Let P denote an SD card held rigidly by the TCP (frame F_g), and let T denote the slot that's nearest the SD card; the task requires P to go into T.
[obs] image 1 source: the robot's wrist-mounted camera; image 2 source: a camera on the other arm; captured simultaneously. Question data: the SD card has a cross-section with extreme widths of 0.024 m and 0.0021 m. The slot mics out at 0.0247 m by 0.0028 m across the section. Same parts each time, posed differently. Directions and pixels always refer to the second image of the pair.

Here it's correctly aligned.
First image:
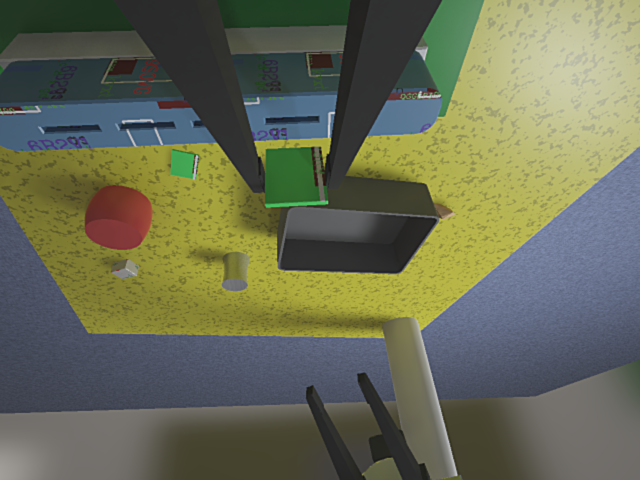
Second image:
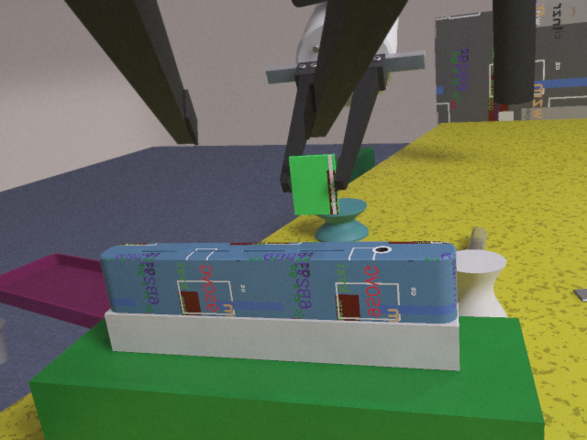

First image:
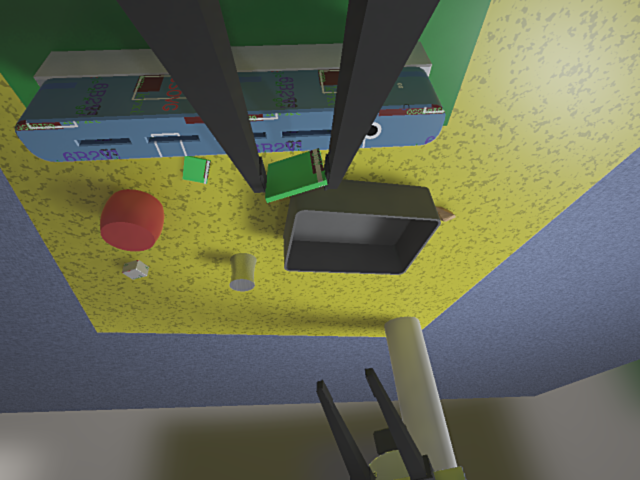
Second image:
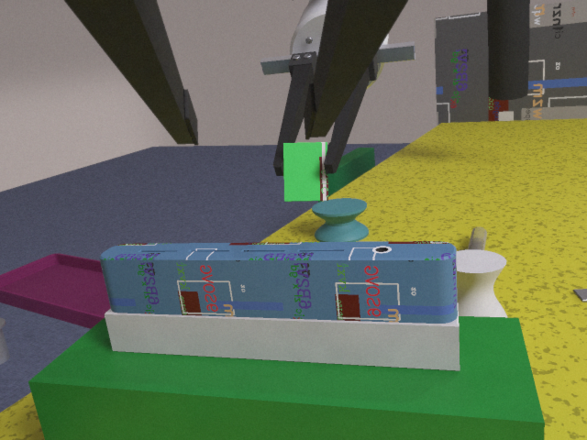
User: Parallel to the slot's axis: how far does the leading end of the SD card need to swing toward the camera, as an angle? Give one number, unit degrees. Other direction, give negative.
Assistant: -18
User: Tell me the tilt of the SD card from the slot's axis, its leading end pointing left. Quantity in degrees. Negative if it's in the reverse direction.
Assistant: 5
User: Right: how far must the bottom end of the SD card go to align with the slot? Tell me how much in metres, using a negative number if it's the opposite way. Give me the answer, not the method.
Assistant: 0.0050
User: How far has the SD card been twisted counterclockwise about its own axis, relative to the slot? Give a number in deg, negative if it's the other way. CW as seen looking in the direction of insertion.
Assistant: 16

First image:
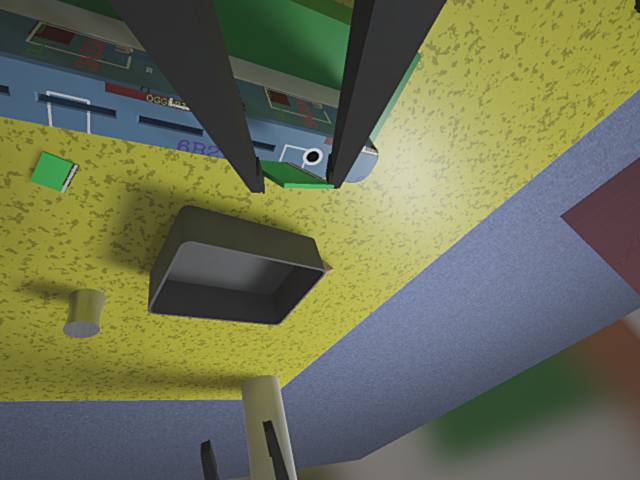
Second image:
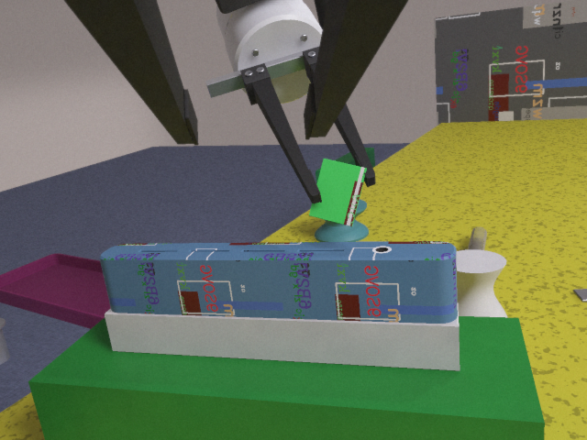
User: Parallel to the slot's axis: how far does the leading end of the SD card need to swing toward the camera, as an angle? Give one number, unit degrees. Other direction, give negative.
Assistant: -18
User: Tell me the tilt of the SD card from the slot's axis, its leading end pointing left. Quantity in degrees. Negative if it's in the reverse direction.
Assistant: 20
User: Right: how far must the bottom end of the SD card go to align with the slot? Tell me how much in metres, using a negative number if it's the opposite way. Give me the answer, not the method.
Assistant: -0.0067
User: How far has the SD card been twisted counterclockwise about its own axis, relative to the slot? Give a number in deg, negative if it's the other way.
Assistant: 0

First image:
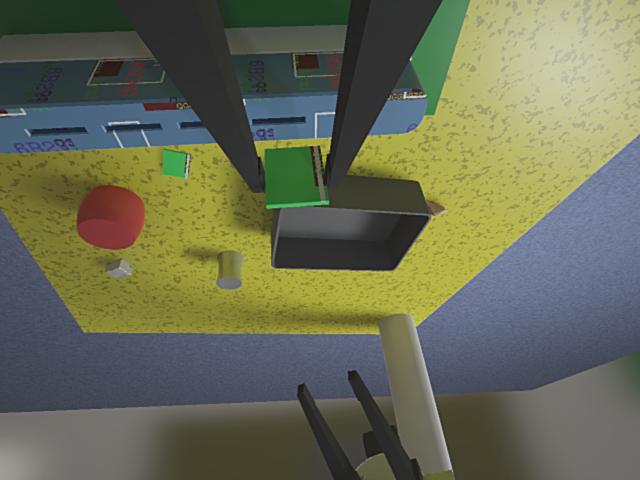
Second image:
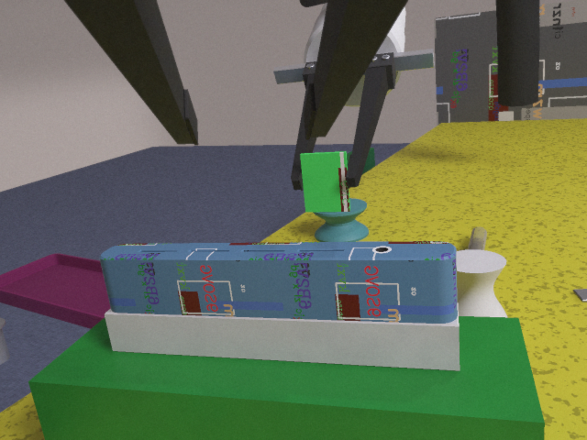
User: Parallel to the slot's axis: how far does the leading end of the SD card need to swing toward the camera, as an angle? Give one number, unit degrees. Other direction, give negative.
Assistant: 1
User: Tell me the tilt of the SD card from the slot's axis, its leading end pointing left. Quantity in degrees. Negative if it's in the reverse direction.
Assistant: 0
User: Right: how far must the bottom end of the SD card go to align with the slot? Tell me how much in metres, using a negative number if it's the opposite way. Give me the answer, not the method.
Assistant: -0.0059
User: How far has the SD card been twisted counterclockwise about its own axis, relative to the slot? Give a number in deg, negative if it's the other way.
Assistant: 0

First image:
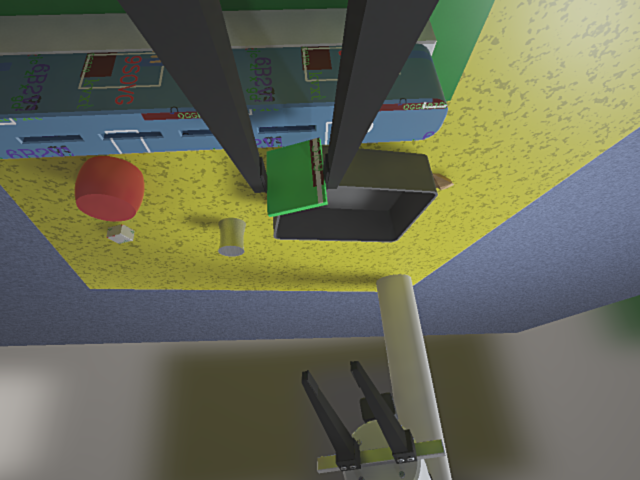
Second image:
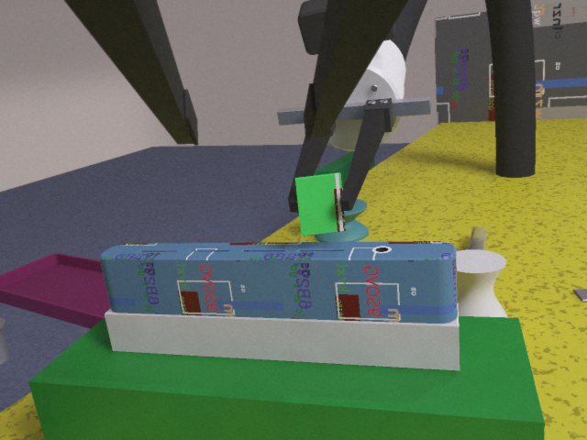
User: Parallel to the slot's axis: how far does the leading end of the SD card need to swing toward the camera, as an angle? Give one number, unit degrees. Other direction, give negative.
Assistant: 0
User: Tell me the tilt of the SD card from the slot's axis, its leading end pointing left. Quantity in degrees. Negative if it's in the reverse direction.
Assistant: 0
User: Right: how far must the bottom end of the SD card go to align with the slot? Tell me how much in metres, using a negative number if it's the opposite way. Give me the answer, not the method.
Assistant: -0.0024
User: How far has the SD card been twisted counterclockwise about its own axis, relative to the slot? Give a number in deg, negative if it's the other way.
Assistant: 18

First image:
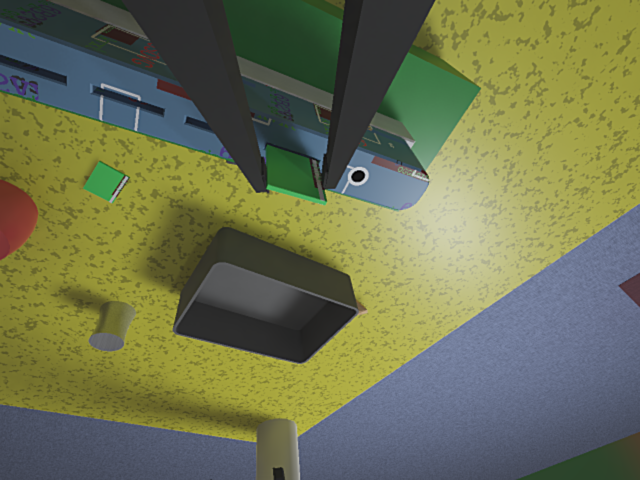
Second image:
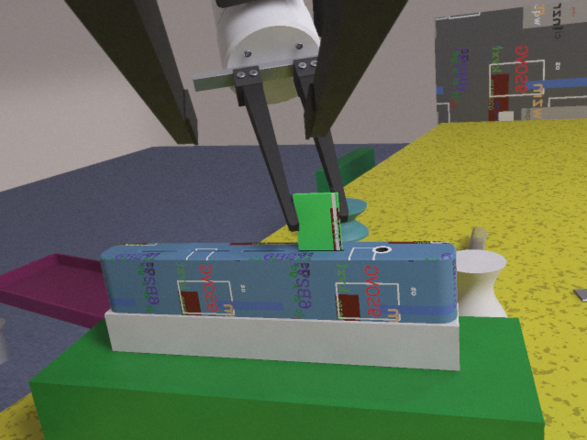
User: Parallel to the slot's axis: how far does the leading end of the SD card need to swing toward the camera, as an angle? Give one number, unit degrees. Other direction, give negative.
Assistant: 0
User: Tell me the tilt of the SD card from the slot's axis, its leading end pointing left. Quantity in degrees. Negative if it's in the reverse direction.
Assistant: 0
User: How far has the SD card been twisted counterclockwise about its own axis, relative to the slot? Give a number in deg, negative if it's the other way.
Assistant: 0
